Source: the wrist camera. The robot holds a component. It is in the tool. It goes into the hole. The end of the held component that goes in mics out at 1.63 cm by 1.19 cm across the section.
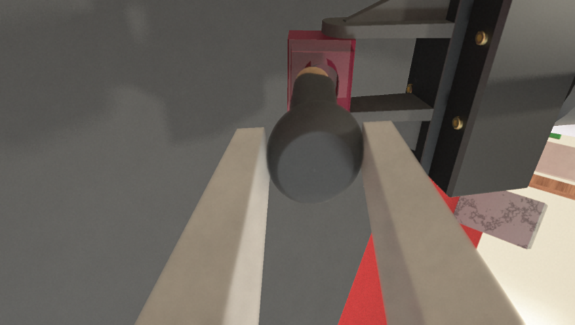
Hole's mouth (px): (320, 87)
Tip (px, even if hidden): (311, 87)
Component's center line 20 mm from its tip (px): (312, 115)
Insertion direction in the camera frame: [0.04, -0.52, 0.85]
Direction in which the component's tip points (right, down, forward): [0.02, -0.60, 0.80]
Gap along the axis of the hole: 1 mm
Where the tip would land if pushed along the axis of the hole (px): (310, 86)
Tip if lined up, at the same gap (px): (320, 88)
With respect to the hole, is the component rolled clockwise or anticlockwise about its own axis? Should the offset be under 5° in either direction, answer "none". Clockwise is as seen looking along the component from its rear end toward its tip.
Clockwise
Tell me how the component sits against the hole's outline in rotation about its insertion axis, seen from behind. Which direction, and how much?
Clockwise, 9 degrees
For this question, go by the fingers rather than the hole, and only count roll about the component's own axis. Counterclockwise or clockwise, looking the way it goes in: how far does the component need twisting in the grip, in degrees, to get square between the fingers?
counterclockwise, 14 degrees
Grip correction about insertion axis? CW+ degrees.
-14°
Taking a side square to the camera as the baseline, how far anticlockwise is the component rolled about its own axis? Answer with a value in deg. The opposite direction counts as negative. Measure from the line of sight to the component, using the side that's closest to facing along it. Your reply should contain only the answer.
-14
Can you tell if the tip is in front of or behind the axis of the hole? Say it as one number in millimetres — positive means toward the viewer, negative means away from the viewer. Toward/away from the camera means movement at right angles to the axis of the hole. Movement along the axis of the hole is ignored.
1
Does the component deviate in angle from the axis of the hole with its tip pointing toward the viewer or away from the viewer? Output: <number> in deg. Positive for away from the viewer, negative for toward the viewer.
-6
